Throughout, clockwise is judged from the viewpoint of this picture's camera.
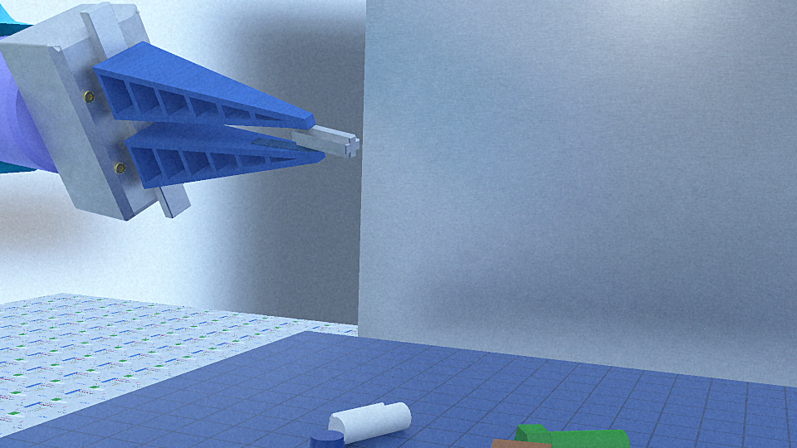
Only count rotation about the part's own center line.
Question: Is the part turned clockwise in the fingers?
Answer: Yes
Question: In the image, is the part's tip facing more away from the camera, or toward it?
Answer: Toward
